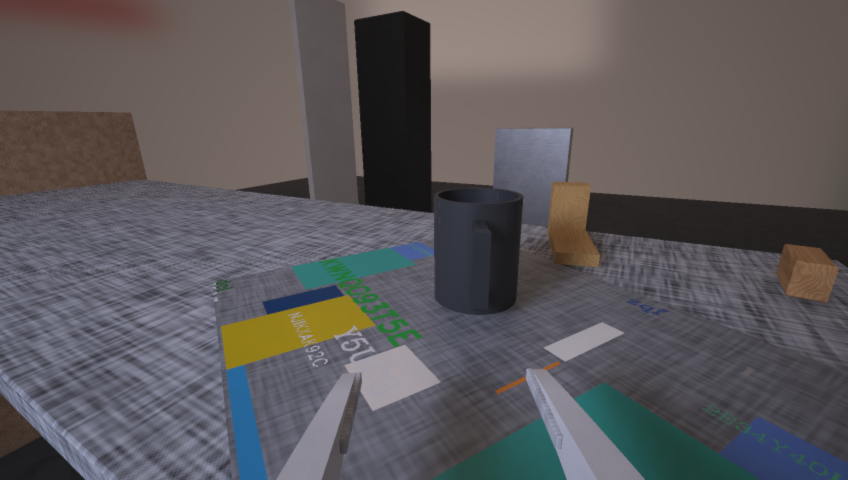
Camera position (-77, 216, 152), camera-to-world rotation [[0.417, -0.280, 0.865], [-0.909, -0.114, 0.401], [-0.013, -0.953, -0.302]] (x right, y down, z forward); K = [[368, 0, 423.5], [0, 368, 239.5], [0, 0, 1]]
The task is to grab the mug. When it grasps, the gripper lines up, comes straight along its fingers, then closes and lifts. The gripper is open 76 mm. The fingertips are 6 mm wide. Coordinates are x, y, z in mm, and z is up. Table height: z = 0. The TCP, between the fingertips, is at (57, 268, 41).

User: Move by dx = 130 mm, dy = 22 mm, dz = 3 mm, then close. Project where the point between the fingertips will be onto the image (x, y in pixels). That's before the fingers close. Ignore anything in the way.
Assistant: (478, 266)

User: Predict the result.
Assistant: It's held firmly, and lifts cleanly.

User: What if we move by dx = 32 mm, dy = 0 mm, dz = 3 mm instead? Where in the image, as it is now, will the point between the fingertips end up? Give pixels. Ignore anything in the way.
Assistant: (466, 334)

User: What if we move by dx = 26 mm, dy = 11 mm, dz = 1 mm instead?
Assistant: (443, 339)

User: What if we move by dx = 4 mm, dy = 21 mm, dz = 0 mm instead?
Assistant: (408, 359)

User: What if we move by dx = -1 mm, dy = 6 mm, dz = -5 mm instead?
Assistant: (432, 382)

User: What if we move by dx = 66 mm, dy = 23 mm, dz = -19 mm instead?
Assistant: (448, 331)

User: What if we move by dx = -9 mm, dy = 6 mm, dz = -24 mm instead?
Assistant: (424, 426)

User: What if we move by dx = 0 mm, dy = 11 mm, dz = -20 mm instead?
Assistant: (423, 405)

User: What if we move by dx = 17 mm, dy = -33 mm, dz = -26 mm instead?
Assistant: (520, 417)
